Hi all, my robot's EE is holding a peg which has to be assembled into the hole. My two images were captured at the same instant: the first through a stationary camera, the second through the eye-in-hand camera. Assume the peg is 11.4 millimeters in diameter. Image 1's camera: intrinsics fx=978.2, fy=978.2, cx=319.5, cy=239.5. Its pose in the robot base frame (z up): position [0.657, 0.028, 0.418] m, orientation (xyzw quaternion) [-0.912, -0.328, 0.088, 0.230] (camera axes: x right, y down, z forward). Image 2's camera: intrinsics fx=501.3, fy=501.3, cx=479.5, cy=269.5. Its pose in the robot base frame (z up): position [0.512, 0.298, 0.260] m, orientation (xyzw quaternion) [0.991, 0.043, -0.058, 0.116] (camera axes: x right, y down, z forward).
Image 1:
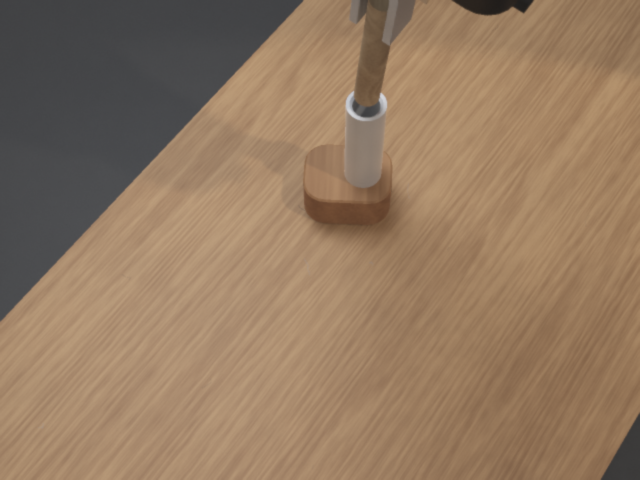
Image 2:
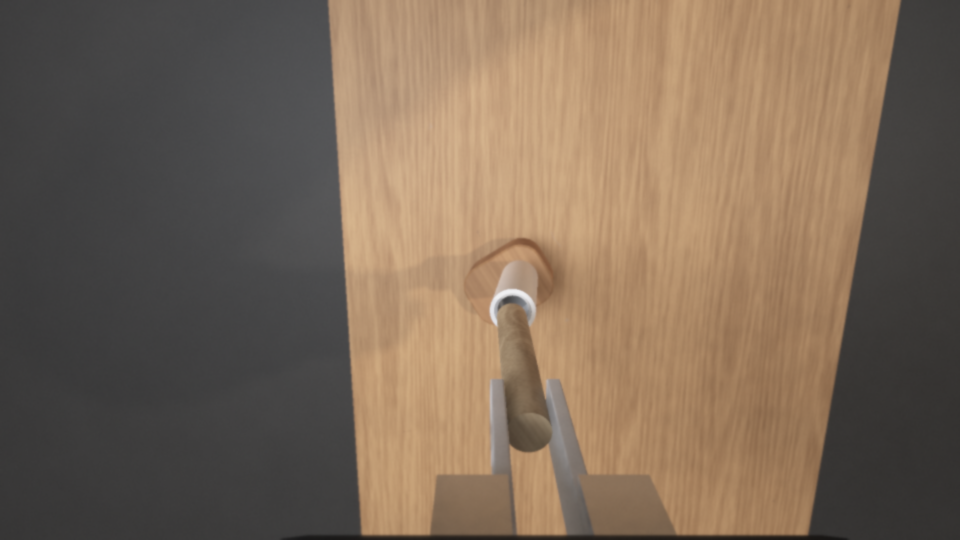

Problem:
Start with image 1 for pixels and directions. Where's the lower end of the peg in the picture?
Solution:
(366, 94)

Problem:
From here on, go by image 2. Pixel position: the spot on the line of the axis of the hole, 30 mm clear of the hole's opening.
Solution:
(507, 338)

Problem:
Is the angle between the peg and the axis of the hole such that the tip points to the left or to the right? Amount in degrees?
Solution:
8° left

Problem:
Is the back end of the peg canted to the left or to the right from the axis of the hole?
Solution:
right

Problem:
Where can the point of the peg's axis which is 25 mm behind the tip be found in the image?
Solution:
(516, 346)

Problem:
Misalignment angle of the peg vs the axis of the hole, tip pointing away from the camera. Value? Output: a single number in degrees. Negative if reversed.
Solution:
-3

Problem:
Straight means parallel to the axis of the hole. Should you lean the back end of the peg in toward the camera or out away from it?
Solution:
toward

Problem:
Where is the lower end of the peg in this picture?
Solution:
(511, 317)

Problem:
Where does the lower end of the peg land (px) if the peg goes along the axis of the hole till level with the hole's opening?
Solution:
(512, 311)

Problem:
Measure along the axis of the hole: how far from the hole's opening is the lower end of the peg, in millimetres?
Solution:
7.0 mm

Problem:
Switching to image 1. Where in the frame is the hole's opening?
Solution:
(366, 104)

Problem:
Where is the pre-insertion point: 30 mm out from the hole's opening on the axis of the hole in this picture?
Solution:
(368, 60)

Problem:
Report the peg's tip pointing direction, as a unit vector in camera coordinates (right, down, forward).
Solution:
[-0.04, 0.35, 0.94]

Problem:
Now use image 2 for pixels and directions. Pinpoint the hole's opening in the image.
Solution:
(512, 311)

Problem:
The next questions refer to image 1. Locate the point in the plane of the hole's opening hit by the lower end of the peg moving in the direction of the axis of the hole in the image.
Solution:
(366, 104)

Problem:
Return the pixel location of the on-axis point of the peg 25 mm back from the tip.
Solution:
(372, 64)
